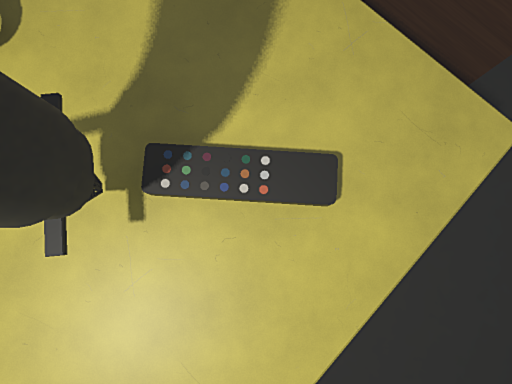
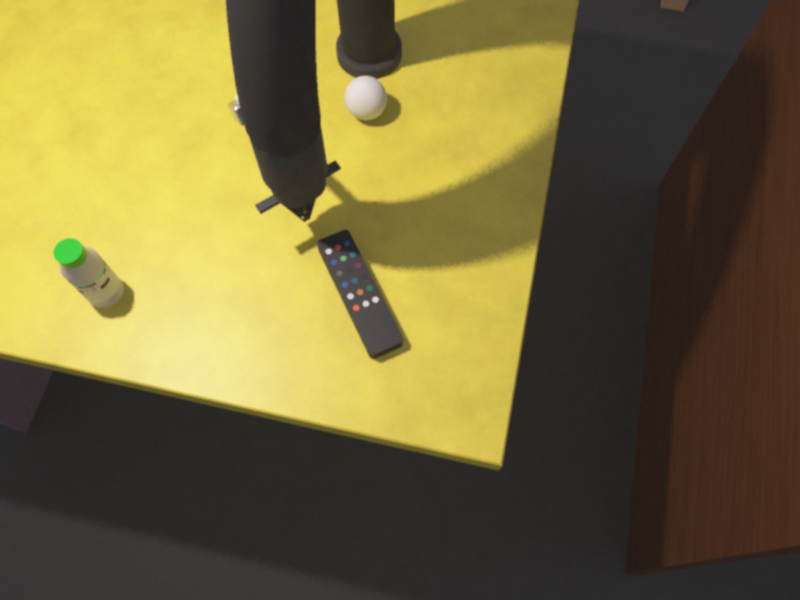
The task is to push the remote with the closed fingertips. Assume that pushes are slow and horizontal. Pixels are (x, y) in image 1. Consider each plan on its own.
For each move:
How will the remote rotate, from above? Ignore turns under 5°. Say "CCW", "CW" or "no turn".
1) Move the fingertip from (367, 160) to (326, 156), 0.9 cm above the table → no turn
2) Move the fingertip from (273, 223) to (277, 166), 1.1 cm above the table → CCW
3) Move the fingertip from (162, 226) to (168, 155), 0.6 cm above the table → CW
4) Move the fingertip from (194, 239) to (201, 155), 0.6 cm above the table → CW
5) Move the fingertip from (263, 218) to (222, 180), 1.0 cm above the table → CW
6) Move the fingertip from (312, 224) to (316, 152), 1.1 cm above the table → CCW
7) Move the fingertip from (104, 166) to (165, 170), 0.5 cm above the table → no turn
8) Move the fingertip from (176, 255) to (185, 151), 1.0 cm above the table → CW
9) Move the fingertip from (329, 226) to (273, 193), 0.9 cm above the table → CCW
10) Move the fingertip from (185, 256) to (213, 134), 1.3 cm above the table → CW
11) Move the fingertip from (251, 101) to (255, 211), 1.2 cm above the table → CW
